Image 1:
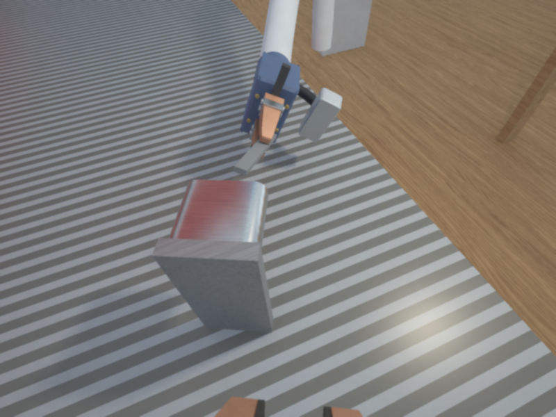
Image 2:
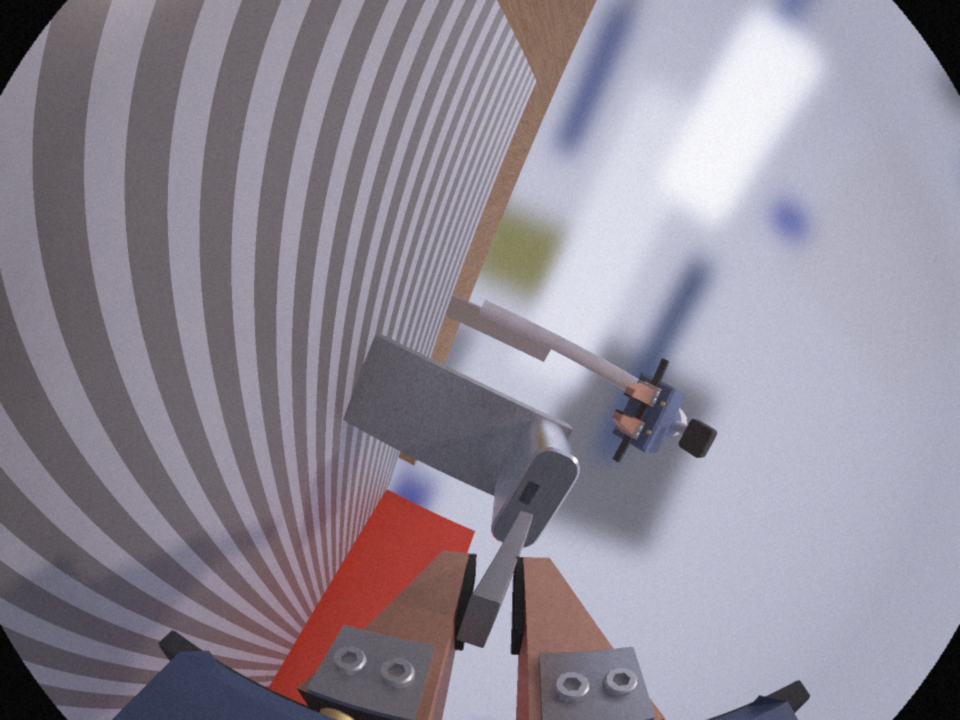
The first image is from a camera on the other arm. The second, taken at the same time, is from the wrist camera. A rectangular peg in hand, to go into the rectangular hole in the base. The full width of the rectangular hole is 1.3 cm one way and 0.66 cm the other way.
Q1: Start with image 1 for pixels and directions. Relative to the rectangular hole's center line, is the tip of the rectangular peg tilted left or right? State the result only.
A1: Left

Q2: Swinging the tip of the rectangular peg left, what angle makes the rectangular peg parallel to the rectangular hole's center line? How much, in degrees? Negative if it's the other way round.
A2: -17

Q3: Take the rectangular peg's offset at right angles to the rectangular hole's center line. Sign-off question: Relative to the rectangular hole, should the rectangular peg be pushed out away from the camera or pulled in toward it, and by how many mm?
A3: In toward the camera, 4.0 mm

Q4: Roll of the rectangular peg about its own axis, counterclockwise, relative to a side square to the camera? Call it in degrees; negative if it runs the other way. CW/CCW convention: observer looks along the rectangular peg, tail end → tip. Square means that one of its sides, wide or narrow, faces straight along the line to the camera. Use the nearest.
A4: -25

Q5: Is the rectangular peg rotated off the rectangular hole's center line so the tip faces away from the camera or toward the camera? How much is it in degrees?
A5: Toward, 11°

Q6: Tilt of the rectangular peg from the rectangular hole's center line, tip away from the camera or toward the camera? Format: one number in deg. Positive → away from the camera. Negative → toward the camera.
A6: -11

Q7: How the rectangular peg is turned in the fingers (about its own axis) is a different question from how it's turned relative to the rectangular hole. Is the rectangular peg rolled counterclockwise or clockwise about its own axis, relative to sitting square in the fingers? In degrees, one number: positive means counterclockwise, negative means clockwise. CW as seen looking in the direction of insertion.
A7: -11

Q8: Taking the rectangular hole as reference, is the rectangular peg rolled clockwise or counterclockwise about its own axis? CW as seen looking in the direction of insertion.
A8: Counterclockwise

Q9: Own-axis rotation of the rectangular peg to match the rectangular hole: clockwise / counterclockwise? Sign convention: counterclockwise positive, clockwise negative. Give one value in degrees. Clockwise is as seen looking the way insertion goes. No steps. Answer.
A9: -13
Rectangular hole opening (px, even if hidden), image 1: (234,195)
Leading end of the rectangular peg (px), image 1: (240,171)
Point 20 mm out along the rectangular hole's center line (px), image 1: (238,177)
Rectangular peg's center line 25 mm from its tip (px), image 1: (250,158)
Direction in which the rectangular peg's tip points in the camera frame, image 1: [-0.31, 0.57, -0.76]
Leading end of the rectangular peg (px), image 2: (522,525)
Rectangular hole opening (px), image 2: (528,493)
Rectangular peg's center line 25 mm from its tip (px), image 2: (515,542)
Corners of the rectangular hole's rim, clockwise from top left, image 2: (529,480), (540,485), (528,505), (517,500)
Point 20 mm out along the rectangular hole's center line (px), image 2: (530,512)
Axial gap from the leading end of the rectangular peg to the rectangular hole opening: 32.1 mm
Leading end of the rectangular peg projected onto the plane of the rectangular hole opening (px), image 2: (521,492)
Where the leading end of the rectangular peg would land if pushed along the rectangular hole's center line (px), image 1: (233,198)
